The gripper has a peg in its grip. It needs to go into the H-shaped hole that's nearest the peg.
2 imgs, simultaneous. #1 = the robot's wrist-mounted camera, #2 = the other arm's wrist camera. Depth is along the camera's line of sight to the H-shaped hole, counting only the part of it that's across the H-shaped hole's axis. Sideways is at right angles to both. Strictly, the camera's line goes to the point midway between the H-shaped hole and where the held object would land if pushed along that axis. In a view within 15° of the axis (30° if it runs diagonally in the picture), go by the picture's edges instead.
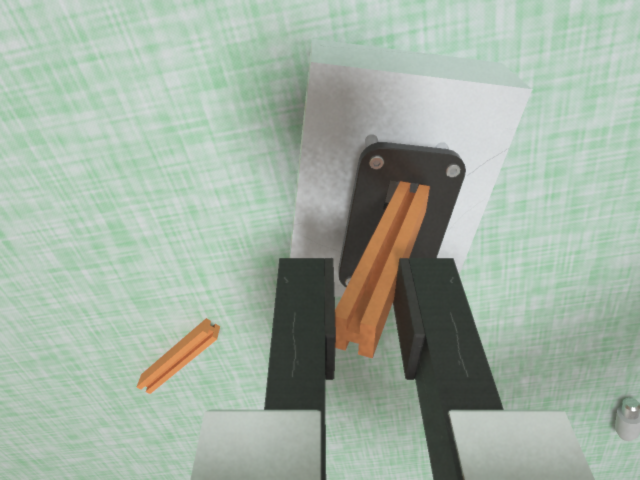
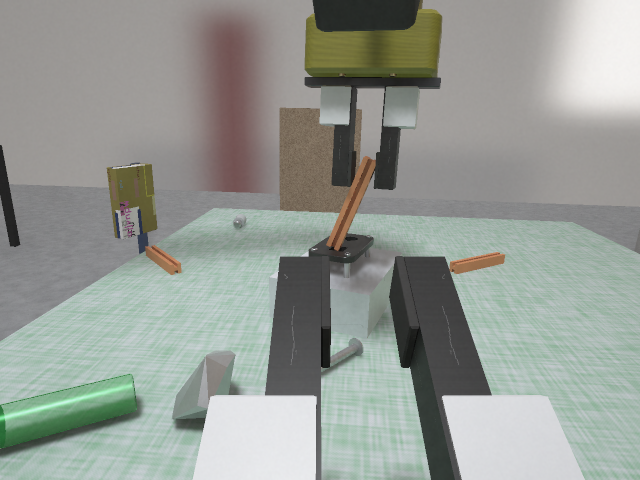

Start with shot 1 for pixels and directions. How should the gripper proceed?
Tilt the peg's rear end 18.7° to the right and 10.0° further from the camera, pivoting on its tip. Twist it 6.9° clockwise, as seen from its rear end. Move the peg 4 mm to the left. Then guide it straight in.
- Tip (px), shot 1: [413, 196]
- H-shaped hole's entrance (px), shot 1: [402, 196]
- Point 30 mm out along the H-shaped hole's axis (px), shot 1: [417, 245]
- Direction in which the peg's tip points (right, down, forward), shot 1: [0.35, -0.52, 0.78]
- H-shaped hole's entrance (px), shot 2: [338, 248]
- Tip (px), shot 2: [333, 245]
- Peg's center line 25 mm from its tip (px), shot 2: [345, 218]
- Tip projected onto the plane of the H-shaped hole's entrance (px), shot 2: [333, 248]
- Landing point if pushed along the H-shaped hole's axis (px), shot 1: [412, 193]
